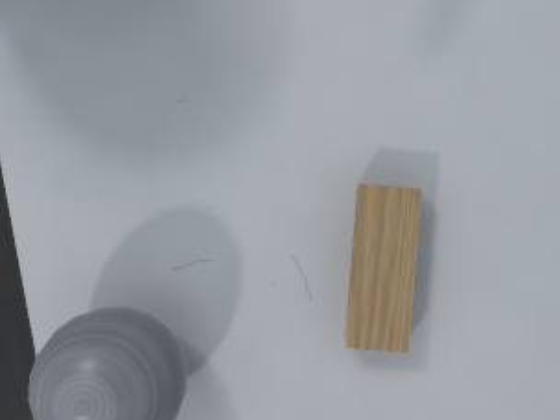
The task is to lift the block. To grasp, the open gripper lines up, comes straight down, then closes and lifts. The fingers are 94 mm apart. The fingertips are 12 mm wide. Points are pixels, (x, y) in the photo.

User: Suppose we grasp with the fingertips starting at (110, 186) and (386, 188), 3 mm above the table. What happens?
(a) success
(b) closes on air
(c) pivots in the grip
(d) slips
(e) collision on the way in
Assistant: e
